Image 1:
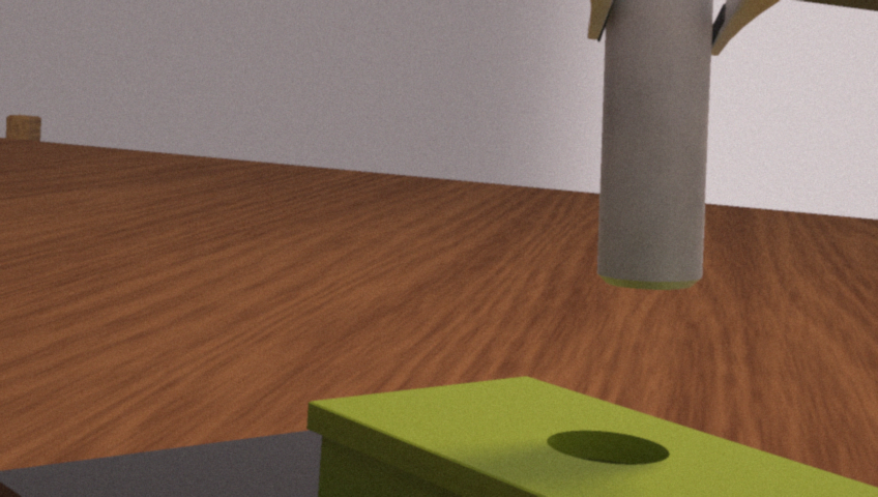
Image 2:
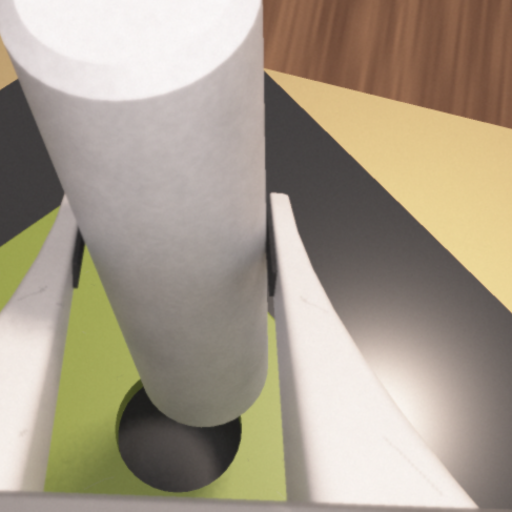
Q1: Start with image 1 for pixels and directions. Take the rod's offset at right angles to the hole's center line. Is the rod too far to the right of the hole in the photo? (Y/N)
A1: Y
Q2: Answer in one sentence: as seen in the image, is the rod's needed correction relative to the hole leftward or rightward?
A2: Its needed correction is leftward.
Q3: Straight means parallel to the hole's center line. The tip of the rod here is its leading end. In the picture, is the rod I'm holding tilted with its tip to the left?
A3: No
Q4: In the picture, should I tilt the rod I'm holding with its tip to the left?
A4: Yes
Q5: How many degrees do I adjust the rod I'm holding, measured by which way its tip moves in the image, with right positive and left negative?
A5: -3°
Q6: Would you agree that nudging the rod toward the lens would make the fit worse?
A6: No
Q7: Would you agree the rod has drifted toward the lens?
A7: No
